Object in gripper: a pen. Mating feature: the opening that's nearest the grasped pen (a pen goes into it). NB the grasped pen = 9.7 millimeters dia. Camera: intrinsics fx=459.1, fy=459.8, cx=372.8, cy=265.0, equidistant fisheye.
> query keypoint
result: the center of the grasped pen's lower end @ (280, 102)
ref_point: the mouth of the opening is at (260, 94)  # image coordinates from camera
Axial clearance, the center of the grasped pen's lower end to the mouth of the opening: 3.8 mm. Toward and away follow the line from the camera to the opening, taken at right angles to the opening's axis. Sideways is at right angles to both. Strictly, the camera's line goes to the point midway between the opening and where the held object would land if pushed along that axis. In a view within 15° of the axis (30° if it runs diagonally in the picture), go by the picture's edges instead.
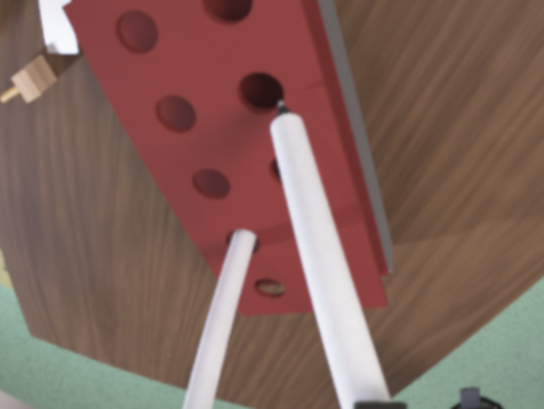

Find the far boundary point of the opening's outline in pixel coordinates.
(252, 112)

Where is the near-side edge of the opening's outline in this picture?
(269, 74)

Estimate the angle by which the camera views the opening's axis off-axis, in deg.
32.0 degrees

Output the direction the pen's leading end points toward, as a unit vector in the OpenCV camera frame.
[-0.29, -0.81, 0.51]

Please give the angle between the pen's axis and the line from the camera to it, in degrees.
36.5 degrees

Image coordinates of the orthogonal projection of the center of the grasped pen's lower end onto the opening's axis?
(257, 99)

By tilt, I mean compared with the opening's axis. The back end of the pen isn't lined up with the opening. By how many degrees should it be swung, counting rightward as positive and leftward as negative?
-20.7°

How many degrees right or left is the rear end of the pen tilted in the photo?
20.7° right.
